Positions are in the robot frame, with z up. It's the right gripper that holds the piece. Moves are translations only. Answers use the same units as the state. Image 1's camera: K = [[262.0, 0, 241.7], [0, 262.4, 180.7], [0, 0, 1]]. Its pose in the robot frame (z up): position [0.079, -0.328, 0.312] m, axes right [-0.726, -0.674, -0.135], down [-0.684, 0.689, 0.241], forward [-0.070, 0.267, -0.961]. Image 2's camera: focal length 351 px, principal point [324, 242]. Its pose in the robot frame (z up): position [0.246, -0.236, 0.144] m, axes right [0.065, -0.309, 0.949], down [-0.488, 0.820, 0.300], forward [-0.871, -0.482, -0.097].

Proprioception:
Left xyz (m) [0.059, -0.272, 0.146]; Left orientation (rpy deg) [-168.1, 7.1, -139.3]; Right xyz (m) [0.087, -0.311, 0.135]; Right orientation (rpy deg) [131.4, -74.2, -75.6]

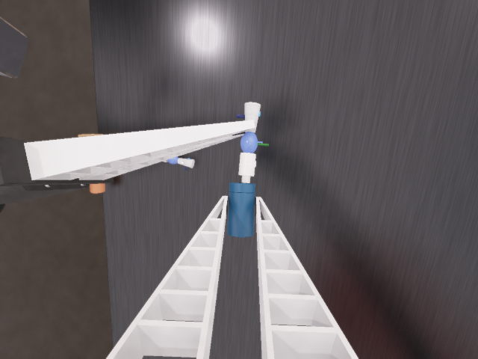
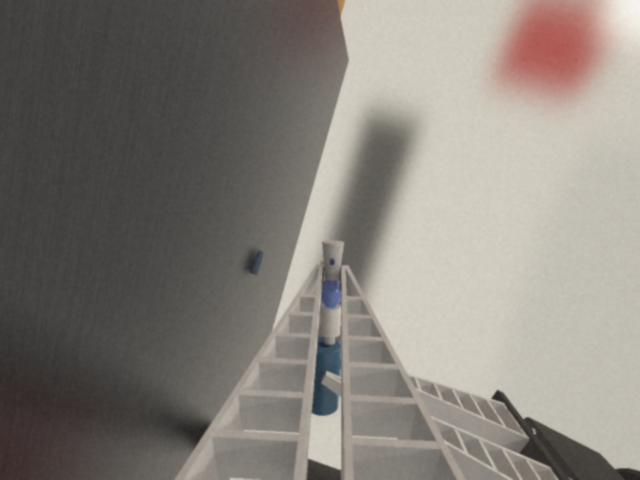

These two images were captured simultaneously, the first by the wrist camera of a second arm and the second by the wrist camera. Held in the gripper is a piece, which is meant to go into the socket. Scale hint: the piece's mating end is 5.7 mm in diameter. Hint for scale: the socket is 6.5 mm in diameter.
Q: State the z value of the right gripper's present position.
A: 0.135 m
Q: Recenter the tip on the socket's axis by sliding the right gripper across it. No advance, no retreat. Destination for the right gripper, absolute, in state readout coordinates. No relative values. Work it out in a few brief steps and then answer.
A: Now at [0.087, -0.311, 0.135]
Move by [0.001, 0.002, -0.002]
x: 0.087 + 0.001 = 0.088
y: -0.311 + 0.002 = -0.309
z: 0.135 - 0.002 = 0.133
So: [0.088, -0.309, 0.133]
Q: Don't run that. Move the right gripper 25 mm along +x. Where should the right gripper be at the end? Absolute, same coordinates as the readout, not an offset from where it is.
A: [0.112, -0.311, 0.135]
